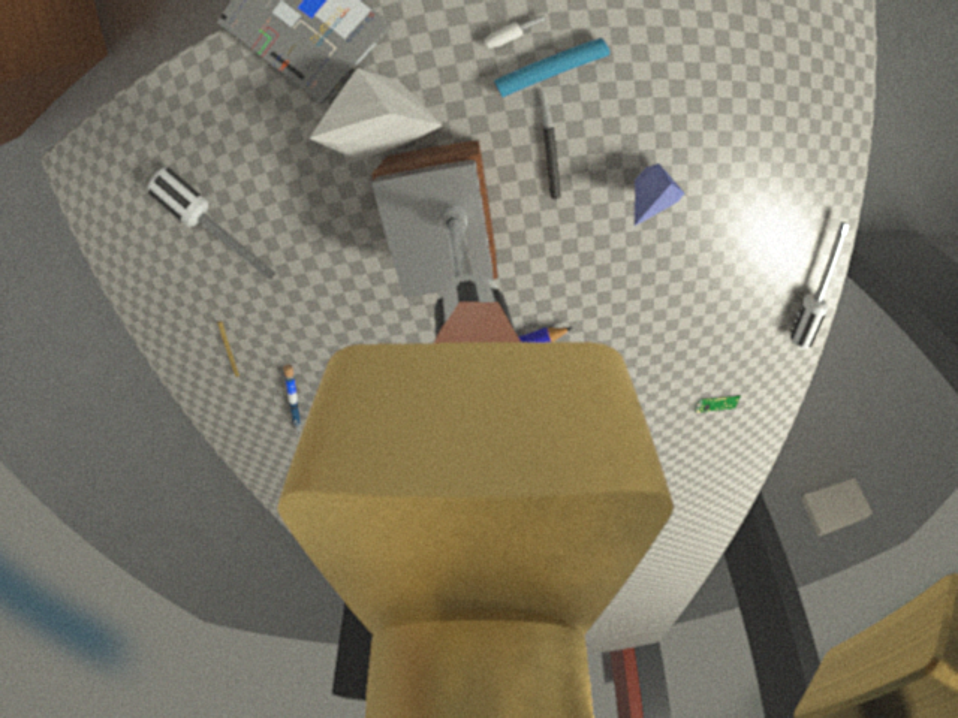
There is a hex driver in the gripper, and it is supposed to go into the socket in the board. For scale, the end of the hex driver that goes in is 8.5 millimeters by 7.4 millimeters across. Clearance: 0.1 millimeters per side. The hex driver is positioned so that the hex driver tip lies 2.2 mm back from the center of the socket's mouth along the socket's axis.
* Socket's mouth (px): (453, 224)
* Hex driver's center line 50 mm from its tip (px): (462, 264)
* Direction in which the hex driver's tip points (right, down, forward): [-0.11, -0.62, 0.77]
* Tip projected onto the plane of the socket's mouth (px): (454, 223)
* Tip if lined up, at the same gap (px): (452, 225)

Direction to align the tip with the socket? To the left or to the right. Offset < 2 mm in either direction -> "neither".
neither

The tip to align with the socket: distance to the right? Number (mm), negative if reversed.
-1.0

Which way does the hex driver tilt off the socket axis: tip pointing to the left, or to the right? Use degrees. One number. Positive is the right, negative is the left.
-6.6

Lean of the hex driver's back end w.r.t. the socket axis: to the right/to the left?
Right
